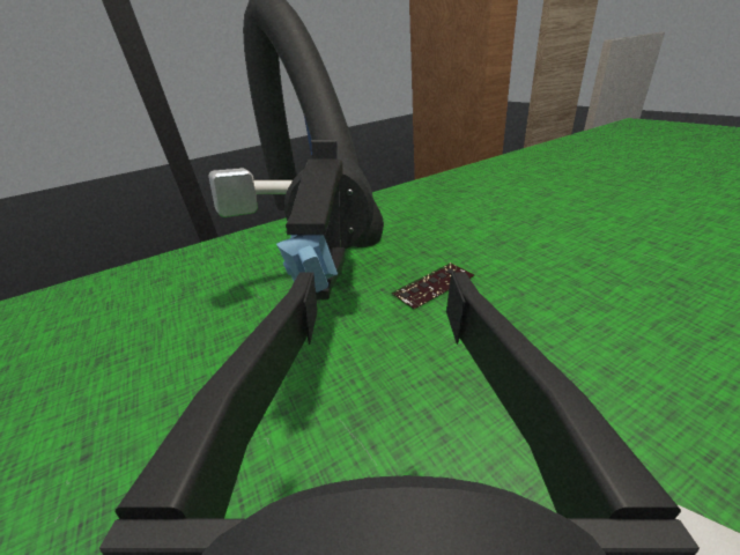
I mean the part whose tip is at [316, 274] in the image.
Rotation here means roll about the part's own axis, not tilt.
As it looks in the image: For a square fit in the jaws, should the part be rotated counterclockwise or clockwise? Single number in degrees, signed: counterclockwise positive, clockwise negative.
-16
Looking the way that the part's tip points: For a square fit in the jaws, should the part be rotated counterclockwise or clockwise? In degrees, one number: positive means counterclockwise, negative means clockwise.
16
